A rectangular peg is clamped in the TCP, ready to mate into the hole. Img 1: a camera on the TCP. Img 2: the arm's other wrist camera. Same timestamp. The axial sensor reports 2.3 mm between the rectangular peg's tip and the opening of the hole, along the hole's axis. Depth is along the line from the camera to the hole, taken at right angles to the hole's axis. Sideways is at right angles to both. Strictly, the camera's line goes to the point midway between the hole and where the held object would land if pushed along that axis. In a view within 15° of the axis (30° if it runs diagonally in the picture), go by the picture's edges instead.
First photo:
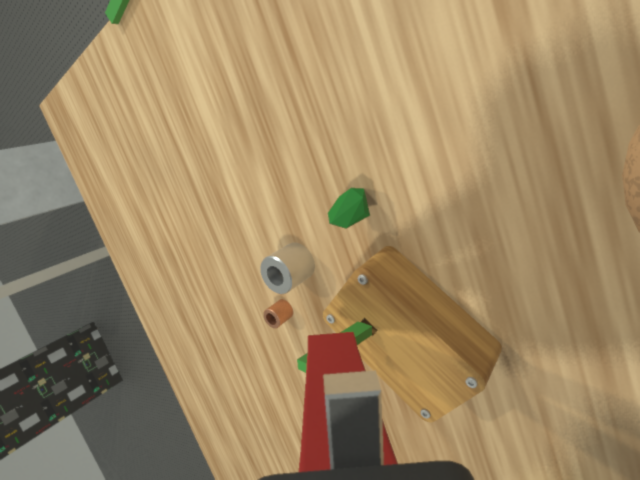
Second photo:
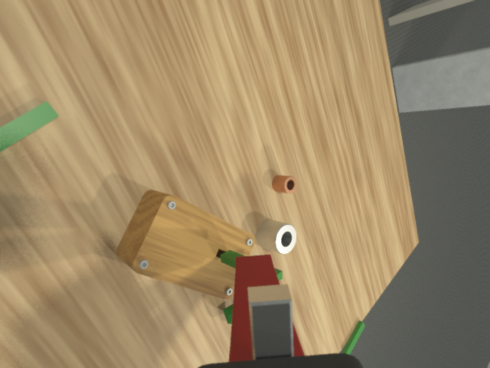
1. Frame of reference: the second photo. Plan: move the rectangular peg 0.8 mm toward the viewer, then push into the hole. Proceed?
No. Tilt the rectangular peg's rear end 9 deg toward the viewer, pivoting on its tip. Turn it 39 deg clockwise, as seen from its rear end. Then make that move, and push it straight in.
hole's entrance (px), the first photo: x=368, y=326
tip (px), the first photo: x=364, y=328
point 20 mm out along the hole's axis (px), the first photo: x=347, y=349
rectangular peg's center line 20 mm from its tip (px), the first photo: x=337, y=345
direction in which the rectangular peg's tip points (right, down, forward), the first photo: [0.68, -0.25, 0.69]
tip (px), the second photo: x=225, y=255
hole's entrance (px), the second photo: x=222, y=254
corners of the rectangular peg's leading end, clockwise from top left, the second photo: x=220, y=255, x=230, y=249, x=230, y=256, x=220, y=262
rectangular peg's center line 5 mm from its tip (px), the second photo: x=231, y=258
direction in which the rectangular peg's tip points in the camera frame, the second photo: [-0.73, -0.14, 0.67]
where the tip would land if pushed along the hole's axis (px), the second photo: x=223, y=254
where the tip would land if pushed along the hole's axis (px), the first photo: x=367, y=325
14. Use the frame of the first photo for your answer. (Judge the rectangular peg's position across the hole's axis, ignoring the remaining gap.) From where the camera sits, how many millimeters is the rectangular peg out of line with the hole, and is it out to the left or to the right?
0.8 mm, to the left
